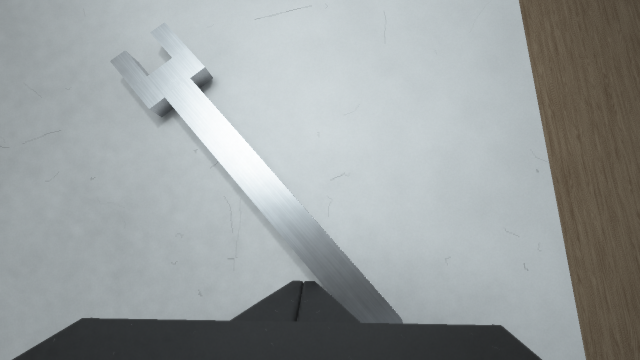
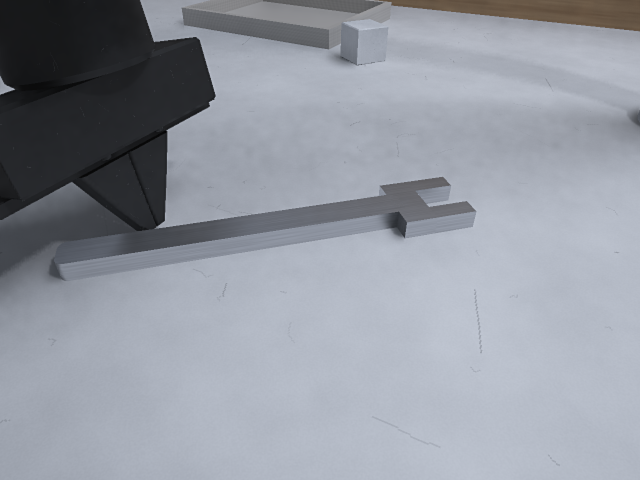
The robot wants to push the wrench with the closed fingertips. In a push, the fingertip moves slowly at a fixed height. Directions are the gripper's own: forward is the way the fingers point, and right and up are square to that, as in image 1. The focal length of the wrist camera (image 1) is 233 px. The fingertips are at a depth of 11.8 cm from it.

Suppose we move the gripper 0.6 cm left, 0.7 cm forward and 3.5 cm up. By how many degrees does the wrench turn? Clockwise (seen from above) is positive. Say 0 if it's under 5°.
-9

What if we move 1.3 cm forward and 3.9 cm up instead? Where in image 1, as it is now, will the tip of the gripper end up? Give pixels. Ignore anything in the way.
[305, 209]

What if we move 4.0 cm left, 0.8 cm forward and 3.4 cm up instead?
[230, 219]
